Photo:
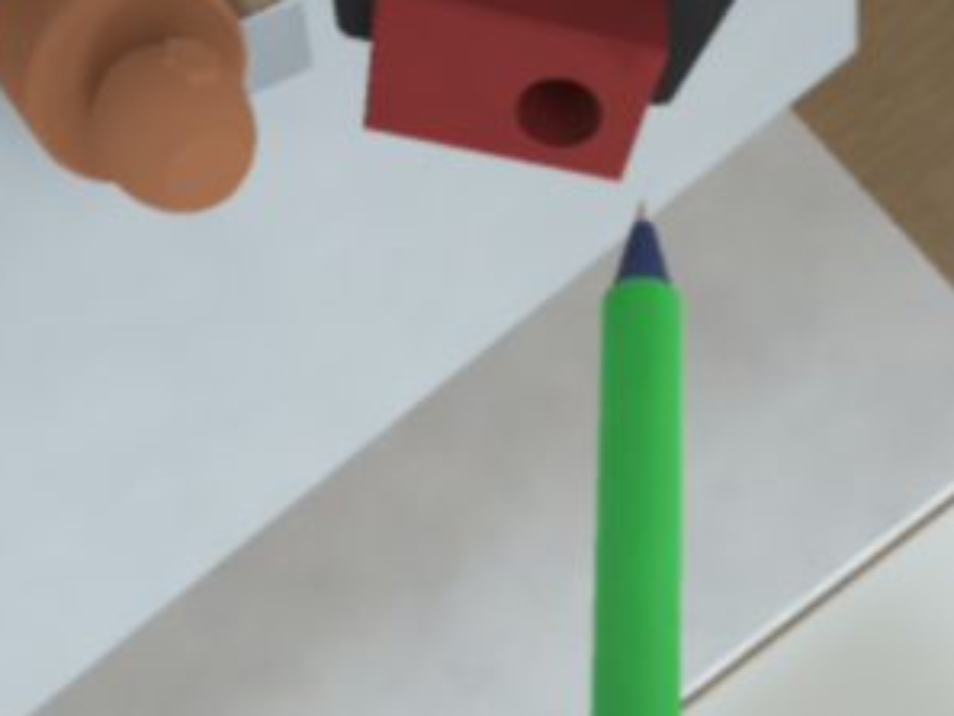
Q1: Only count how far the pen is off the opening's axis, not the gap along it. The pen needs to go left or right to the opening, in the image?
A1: Left

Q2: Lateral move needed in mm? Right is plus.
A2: -11 mm
